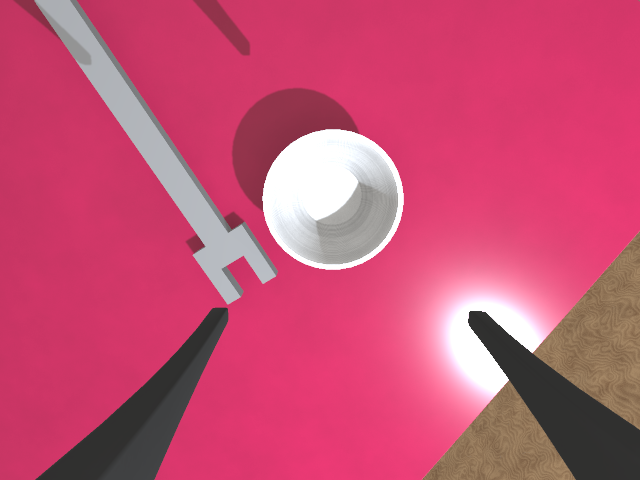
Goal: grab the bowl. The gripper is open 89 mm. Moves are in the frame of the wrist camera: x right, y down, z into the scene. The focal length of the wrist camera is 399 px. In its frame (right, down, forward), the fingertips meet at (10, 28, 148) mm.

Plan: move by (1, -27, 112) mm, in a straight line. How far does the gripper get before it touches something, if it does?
All the way

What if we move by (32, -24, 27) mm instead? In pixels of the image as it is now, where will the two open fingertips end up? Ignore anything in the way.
(315, 247) and (518, 249)

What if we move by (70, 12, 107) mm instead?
(376, 302) and (516, 304)
